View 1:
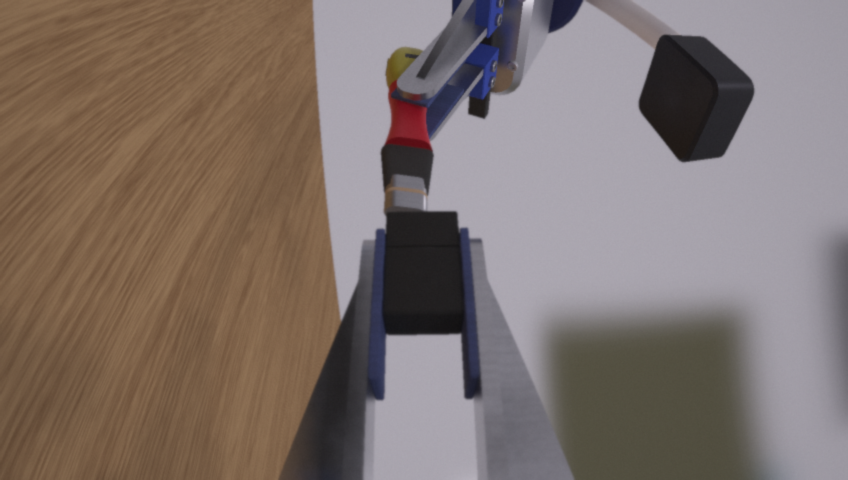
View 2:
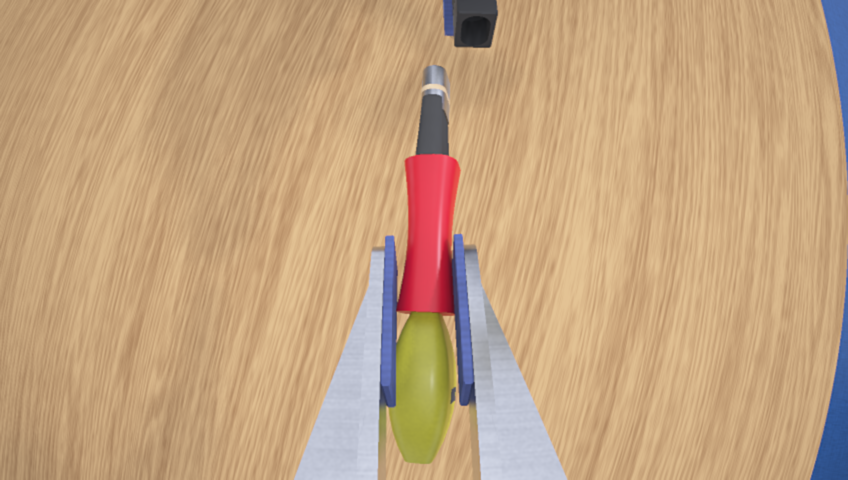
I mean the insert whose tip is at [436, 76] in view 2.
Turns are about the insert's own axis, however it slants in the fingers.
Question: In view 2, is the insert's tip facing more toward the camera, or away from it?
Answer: Away
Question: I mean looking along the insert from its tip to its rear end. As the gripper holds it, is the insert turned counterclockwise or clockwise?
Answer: Clockwise
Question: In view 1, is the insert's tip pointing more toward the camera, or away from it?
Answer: Toward
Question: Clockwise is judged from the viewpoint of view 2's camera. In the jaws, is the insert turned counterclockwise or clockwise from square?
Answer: Counterclockwise
